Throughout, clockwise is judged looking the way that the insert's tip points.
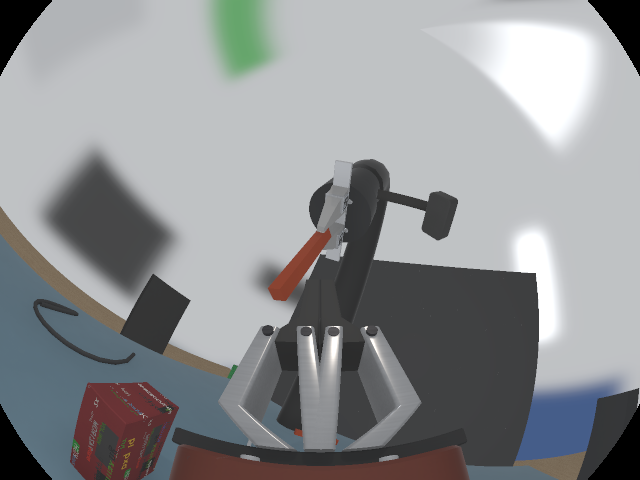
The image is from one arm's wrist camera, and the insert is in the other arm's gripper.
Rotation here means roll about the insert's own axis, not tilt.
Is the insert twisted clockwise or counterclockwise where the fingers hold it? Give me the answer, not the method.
Clockwise
